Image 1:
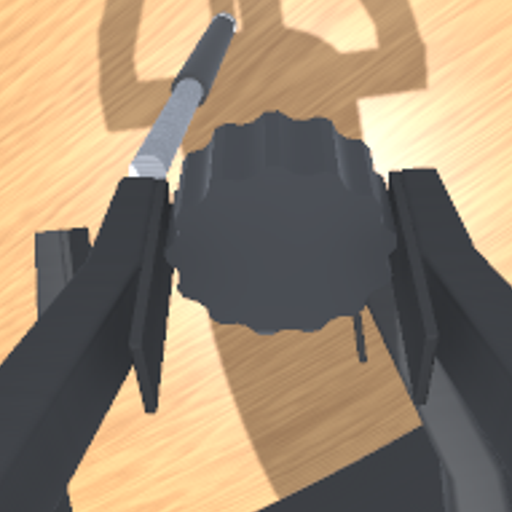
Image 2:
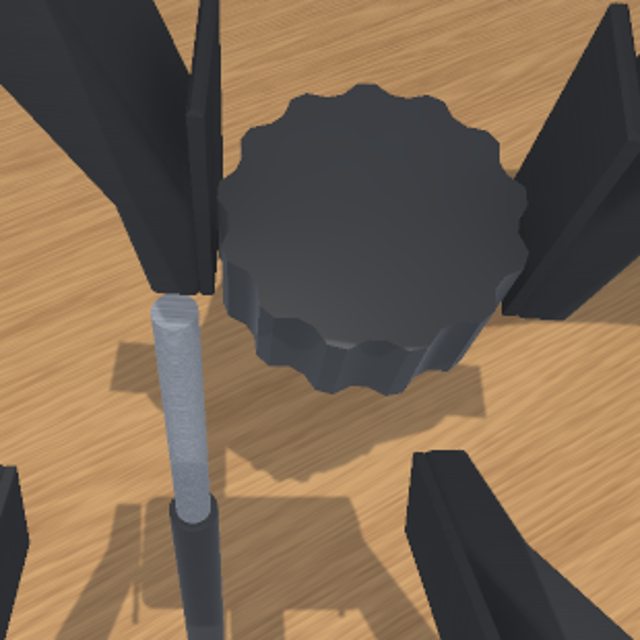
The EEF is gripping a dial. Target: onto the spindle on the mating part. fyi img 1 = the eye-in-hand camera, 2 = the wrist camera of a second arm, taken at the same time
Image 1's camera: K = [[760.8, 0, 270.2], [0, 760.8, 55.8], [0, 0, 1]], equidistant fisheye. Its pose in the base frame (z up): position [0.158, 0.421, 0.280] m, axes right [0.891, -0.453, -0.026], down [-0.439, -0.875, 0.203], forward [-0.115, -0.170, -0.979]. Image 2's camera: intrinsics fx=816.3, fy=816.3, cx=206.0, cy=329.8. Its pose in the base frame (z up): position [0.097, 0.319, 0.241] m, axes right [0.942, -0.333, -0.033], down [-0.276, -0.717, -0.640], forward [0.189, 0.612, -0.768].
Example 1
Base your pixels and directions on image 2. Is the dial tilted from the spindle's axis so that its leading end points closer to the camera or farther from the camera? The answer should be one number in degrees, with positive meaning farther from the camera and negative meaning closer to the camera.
16

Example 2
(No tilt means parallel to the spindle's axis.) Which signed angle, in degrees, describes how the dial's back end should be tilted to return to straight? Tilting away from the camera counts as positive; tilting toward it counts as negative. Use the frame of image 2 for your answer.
+16°

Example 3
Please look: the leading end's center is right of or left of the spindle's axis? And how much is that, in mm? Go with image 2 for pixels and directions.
right, 23 mm

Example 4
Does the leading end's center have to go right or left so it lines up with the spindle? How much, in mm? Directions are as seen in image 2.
left, 23 mm

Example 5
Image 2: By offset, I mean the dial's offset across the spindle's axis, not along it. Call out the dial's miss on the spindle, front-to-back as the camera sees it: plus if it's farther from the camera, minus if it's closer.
-2 mm

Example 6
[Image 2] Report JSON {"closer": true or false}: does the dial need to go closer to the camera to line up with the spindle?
{"closer": false}
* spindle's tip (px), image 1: x=147, y=172
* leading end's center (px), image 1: x=279, y=200
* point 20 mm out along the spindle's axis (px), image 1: x=123, y=218
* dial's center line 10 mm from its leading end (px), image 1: x=281, y=242
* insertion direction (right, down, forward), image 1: [0.03, -0.20, 0.98]
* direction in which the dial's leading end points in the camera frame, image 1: [-0.01, -0.47, 0.88]
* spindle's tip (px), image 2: x=174, y=310
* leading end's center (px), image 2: x=354, y=268
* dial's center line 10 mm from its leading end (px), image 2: x=366, y=226
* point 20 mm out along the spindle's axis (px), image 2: x=163, y=199
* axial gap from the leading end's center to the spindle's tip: 11 mm
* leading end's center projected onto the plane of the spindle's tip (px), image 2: x=346, y=325
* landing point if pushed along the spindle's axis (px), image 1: x=280, y=175

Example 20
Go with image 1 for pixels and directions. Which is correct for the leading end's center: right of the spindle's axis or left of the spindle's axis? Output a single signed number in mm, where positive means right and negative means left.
22

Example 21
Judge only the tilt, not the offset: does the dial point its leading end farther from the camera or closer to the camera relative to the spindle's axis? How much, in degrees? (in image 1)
closer, 15°

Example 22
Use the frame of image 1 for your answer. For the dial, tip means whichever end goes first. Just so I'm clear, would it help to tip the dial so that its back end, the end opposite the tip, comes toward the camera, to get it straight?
Yes
